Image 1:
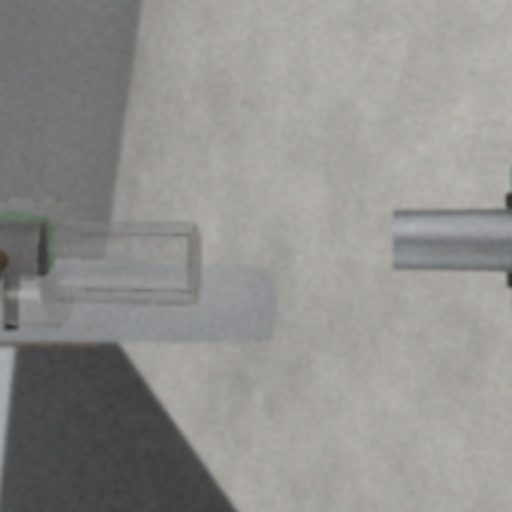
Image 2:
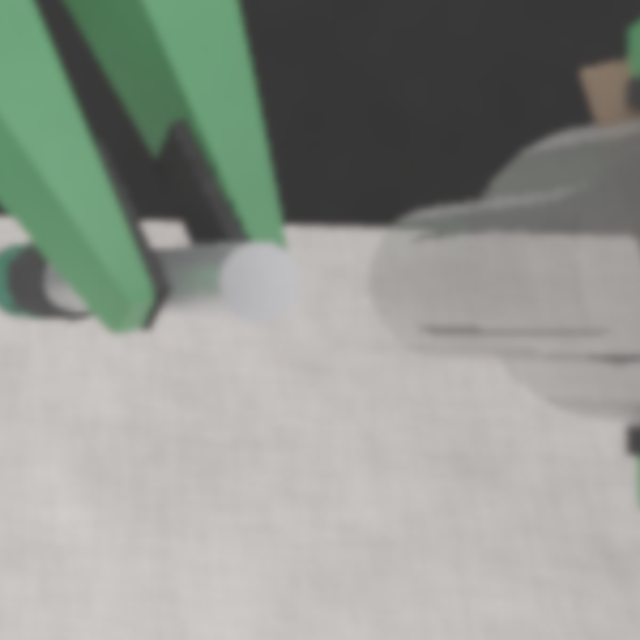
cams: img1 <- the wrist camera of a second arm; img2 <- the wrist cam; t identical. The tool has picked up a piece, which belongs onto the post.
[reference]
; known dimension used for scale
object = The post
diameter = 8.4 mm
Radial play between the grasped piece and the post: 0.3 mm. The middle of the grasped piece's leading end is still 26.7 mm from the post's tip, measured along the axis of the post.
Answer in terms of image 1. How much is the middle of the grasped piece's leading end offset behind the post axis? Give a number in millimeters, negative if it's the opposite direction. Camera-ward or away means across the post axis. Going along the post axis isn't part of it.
0.9
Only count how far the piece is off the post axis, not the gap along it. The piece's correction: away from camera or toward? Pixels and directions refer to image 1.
Toward the camera.
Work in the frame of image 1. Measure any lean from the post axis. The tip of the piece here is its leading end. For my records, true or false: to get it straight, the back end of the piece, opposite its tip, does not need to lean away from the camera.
False
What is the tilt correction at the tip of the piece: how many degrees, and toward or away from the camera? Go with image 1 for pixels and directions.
2.1° toward the camera
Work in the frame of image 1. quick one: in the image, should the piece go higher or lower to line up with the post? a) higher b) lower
a
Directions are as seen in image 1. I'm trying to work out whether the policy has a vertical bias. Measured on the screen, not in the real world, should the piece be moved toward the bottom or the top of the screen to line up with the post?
Top
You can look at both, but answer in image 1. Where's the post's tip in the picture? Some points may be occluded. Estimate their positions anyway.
(393, 240)
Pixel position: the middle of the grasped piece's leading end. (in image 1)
(195, 263)
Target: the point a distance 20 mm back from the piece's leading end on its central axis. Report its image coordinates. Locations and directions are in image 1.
(71, 262)
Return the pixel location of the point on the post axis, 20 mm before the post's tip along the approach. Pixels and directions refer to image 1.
(240, 239)
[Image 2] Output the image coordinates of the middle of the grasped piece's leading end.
(443, 283)
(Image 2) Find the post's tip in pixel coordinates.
(260, 282)
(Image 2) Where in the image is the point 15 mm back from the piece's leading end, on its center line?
(552, 277)
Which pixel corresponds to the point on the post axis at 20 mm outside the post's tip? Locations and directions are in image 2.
(359, 283)
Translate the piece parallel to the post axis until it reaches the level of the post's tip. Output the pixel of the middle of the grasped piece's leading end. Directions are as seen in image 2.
(297, 282)
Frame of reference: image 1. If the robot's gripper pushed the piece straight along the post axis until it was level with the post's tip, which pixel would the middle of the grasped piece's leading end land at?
(393, 266)
